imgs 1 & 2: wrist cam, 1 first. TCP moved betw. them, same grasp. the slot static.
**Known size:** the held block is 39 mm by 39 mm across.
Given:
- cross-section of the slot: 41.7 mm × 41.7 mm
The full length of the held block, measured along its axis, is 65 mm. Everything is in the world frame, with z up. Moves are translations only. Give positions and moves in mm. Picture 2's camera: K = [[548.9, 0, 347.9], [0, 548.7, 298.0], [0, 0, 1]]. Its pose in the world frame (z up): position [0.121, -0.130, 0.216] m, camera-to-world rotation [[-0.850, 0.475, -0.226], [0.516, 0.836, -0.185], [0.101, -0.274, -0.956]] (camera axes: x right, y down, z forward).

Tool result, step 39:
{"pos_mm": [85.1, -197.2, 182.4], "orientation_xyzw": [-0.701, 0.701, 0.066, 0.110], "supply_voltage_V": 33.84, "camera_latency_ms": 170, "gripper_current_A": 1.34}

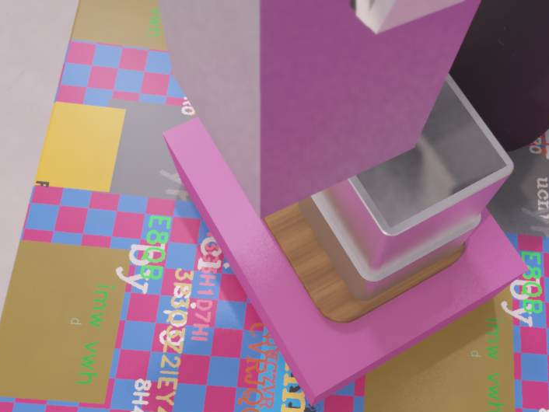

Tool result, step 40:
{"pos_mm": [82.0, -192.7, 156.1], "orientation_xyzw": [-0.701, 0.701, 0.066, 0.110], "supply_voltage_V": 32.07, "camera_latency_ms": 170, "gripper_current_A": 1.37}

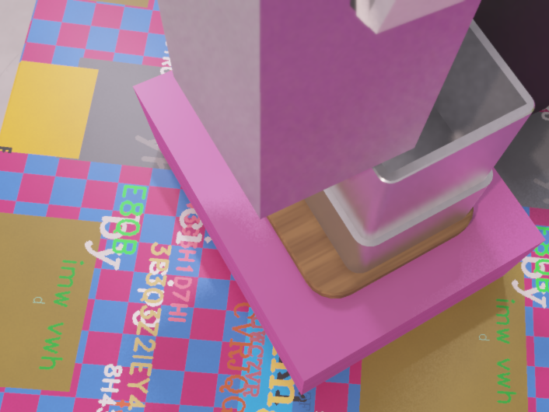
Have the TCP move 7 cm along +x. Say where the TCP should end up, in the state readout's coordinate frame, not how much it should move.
[152.0, -192.7, 156.1]
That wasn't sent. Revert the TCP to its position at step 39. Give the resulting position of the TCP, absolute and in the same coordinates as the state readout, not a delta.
[85.1, -197.2, 182.4]
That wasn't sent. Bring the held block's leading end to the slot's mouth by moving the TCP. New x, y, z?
[47.2, -193.9, 149.2]
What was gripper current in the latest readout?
1.37 A
